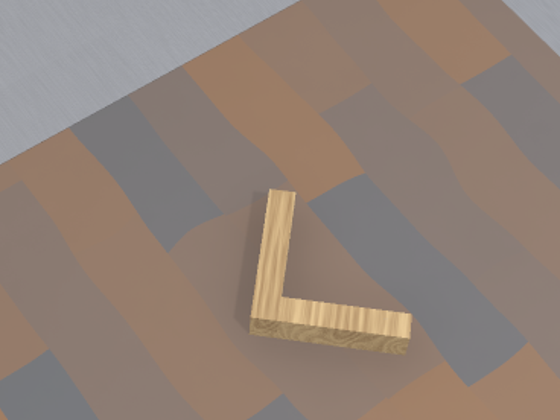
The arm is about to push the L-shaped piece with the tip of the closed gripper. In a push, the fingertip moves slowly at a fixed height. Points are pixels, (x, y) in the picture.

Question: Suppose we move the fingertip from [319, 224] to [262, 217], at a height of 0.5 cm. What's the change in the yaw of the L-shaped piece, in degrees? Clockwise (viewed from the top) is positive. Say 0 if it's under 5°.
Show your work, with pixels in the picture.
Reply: In the picture, it goes mostly left.
The center of mass is at [304, 291]. Projected to the push's height, it's at [304, 296].
The push's line passes above the center of mass.
Pushing left, above the center of mass, turns it counterclockwise.
Answer: -24
